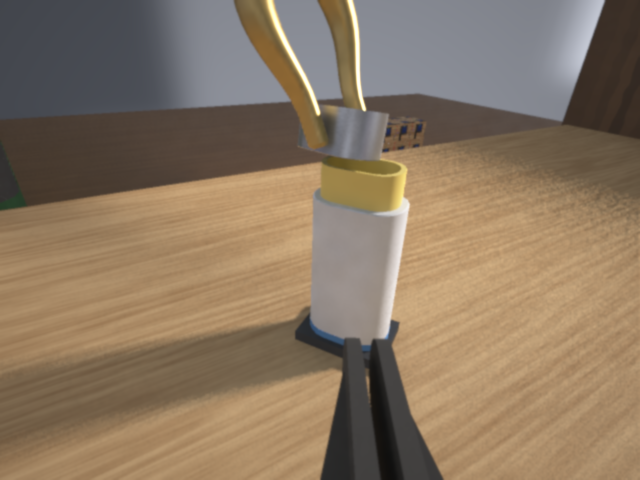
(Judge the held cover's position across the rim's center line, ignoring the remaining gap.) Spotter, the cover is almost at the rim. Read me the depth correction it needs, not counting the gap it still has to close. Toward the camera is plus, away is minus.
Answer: +5.9 mm

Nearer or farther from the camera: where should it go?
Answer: nearer

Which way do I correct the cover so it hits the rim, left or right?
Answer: right

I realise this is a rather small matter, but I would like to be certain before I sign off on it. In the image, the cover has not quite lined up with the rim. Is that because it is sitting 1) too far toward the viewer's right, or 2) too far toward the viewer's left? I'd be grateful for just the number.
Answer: 2

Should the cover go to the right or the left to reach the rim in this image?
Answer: The right

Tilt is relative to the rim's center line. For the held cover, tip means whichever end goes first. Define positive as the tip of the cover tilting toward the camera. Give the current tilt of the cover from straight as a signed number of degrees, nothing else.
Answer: 10

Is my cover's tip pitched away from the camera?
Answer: No.

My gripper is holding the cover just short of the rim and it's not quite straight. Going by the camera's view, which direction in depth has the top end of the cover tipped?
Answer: Away from the camera

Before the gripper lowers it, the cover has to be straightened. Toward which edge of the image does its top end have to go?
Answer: Left

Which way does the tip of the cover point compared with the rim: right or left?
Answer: Left
